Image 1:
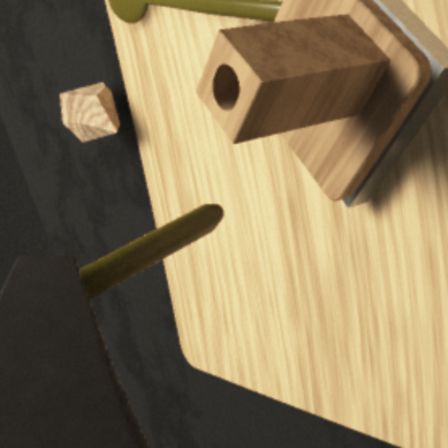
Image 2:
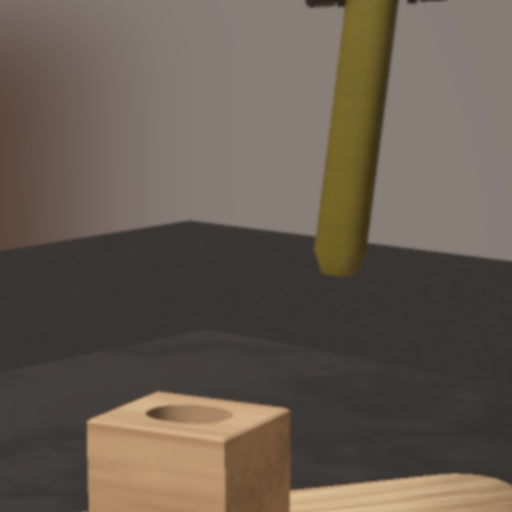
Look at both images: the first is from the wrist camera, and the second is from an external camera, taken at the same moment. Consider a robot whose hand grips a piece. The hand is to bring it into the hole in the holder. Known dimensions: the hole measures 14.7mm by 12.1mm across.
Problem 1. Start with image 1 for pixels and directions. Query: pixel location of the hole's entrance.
(225, 87)
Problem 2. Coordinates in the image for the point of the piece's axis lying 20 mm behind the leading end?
(161, 243)
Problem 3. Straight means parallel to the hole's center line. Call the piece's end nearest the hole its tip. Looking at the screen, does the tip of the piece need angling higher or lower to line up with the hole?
Lower
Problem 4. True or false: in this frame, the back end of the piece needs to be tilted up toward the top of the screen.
True
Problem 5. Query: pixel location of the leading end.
(218, 212)
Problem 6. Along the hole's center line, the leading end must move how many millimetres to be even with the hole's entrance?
19.1 mm
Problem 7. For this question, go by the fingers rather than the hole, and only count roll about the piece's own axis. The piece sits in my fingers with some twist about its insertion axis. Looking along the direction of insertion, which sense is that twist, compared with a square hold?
Clockwise
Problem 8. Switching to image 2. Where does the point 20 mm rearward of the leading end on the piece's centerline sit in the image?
(351, 160)
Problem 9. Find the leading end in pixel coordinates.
(337, 275)
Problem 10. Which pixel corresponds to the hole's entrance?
(188, 414)
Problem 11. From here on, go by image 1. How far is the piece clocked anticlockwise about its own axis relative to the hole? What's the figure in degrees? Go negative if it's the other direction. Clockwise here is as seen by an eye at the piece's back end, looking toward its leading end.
+2.3
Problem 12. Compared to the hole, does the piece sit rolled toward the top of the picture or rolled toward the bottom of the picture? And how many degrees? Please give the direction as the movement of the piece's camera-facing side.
2.3 degrees up
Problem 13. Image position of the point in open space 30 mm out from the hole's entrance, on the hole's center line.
(137, 105)
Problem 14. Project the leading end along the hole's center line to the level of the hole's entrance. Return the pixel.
(273, 196)
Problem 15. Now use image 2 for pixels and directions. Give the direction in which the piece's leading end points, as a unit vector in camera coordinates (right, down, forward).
[-0.11, 0.99, 0.08]
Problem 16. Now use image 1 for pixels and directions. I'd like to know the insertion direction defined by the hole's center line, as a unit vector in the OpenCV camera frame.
[0.90, -0.27, 0.35]
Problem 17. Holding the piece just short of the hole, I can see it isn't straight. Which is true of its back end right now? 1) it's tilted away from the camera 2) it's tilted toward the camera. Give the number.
2
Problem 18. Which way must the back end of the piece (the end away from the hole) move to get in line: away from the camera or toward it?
Away from the camera
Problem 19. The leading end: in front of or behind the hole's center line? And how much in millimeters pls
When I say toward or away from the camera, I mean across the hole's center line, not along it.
9.4 mm in front
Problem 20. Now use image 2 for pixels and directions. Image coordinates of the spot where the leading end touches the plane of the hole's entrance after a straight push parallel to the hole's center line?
(337, 381)
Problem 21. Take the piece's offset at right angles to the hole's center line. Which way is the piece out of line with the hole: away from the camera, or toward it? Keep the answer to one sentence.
It is out of line away from the camera.
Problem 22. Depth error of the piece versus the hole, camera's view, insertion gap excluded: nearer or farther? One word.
farther
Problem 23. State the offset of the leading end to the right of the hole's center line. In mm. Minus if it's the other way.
+24.9
